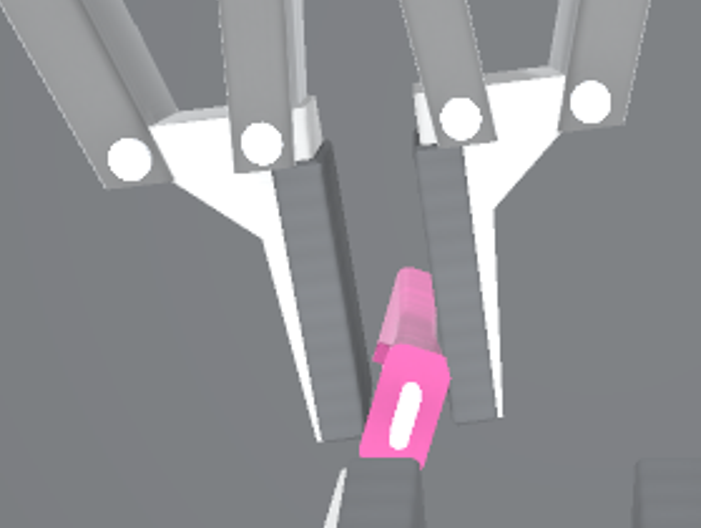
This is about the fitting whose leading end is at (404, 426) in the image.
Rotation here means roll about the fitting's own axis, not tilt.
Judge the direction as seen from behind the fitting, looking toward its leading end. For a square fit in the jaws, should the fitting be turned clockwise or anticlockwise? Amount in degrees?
Clockwise, 25 deg
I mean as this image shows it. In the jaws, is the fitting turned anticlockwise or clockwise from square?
Clockwise
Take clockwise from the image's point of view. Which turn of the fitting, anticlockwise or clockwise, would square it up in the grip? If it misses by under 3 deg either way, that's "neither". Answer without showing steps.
Anticlockwise
